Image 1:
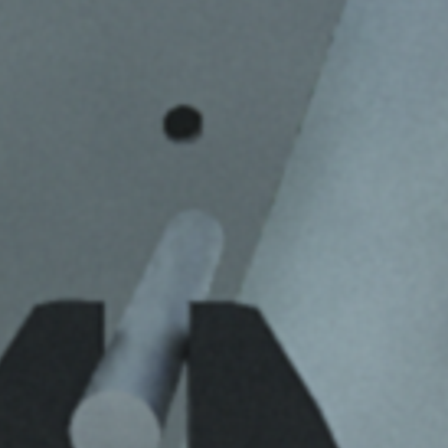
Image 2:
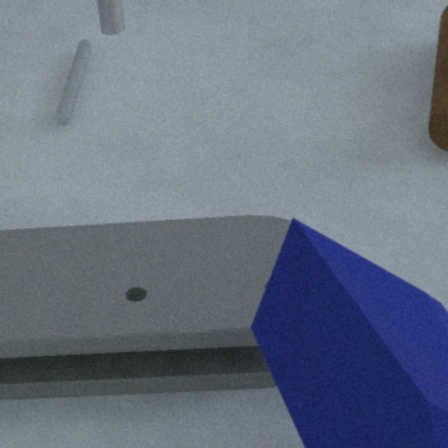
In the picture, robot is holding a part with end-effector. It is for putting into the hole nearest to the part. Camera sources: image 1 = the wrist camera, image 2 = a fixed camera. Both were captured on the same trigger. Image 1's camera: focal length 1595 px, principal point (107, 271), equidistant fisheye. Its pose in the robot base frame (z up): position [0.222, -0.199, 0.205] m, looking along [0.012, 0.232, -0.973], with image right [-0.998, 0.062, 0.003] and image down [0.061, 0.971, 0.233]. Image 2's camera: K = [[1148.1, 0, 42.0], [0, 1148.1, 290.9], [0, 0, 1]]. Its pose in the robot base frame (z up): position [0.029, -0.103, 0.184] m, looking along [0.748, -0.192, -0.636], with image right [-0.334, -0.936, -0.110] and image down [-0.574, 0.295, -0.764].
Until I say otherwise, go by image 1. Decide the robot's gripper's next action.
Tilt the part's rear end 8° right, pivoting on its leading end. Move the part 2.3 mm right. Then push it straight in.
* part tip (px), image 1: (194, 238)
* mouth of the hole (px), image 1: (183, 125)
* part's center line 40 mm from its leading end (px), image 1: (130, 396)
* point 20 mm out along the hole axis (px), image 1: (192, 152)
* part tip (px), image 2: (113, 30)
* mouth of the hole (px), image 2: (135, 294)
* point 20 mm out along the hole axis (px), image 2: (130, 222)
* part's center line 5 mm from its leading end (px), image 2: (110, 5)
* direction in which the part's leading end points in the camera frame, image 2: [0.15, 0.84, 0.52]
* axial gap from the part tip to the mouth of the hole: 63.8 mm
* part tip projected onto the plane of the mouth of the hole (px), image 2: (133, 287)
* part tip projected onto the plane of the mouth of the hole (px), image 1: (164, 123)
